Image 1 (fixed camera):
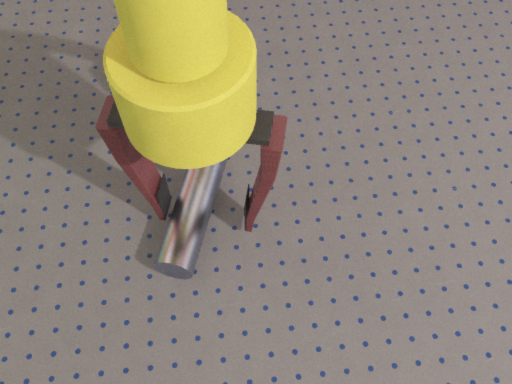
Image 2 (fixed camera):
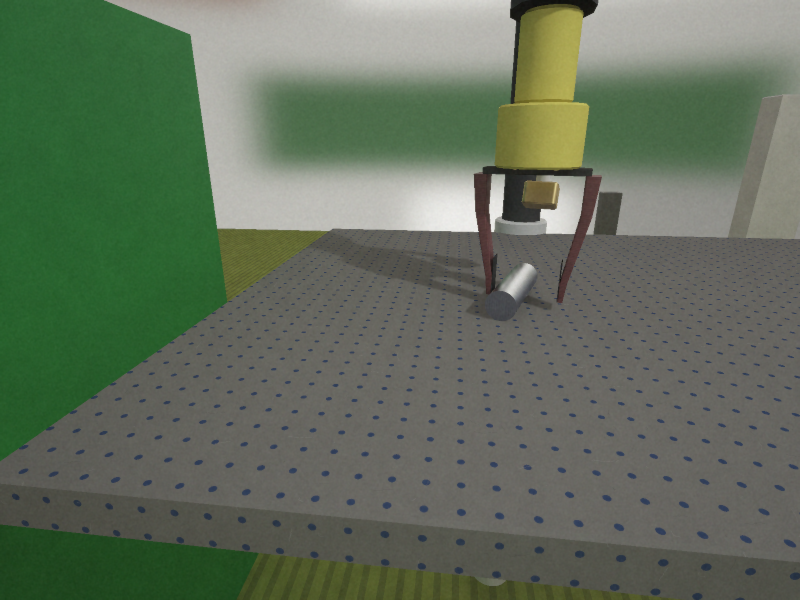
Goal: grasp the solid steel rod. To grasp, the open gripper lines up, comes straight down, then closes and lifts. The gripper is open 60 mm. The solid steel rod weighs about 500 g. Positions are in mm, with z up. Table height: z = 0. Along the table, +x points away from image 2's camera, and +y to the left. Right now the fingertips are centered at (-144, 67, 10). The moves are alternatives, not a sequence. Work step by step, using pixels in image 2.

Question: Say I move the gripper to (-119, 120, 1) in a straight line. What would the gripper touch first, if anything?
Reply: Path of the gripper's tip: (524, 295) to (465, 295)
Height above the table: 10 mm to 1 mm
After 28 mm, a finger hits the solid steel rod at (529, 288).
Answer: The solid steel rod

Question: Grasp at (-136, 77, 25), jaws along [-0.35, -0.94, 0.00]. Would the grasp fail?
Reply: Open fingertips: (482, 275) and (546, 281)
Their height above the table: 25 mm
Way in: clear.
The fingers overlap it by 3 mm from their tips.
They meet a corner or a slope.
That's too steep for friction to hold.
Answer: Yes.
